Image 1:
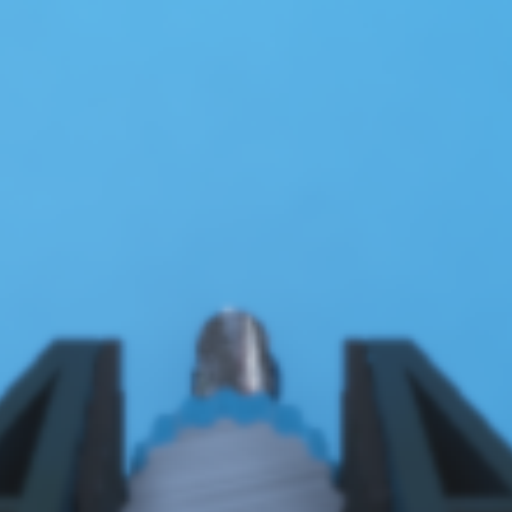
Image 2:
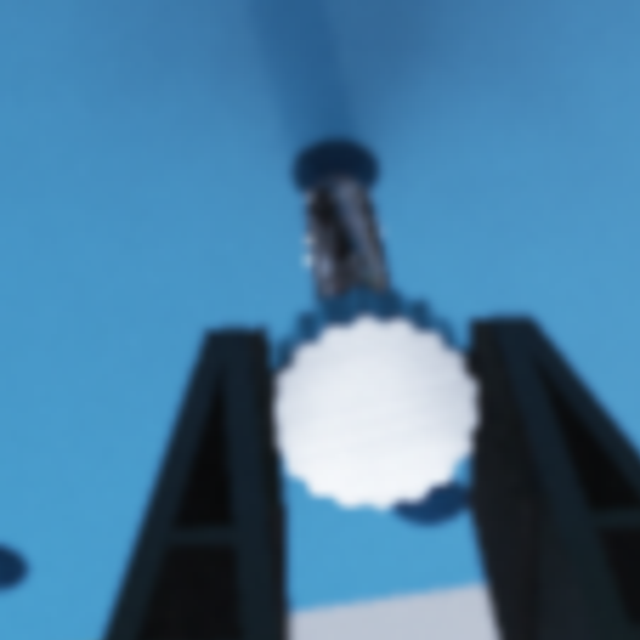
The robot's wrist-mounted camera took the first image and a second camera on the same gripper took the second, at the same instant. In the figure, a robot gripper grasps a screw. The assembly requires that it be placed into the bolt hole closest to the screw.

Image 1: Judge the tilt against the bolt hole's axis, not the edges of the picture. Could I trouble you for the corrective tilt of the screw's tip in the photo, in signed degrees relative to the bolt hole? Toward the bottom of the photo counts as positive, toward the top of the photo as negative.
+21.8°
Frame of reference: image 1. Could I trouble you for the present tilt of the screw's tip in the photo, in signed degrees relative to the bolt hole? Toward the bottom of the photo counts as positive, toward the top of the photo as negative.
-21.8°
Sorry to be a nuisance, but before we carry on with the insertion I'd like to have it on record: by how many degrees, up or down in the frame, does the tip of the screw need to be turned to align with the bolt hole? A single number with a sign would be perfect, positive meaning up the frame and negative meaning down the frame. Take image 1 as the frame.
-21.8°
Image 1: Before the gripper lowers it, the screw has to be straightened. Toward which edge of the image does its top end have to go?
Right
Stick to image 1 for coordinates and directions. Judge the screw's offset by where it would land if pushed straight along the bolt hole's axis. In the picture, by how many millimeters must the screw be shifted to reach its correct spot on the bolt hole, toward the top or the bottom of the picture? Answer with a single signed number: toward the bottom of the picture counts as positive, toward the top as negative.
+2.6 mm
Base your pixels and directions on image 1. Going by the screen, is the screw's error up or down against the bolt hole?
The error is up on the screen.
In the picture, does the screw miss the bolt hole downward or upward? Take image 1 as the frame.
It misses upward in the picture.
